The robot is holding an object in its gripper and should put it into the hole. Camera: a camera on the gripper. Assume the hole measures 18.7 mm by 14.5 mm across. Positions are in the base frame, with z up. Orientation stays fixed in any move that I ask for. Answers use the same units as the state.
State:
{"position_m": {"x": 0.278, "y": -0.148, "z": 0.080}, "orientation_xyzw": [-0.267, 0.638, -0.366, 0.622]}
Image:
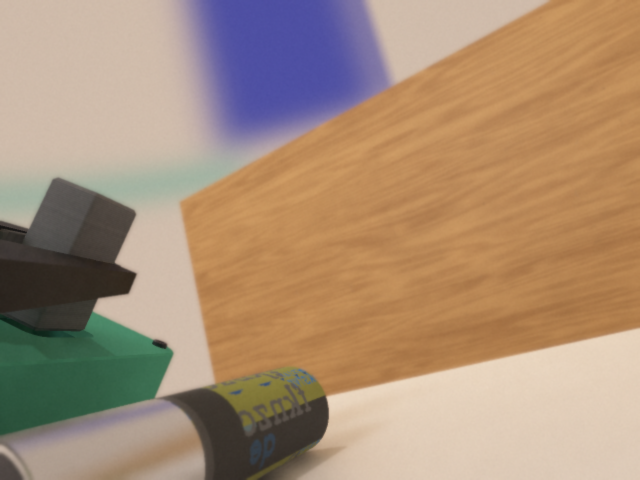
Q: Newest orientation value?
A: [-0.267, 0.638, -0.366, 0.622]

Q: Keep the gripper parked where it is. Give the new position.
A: {"x": 0.278, "y": -0.148, "z": 0.080}
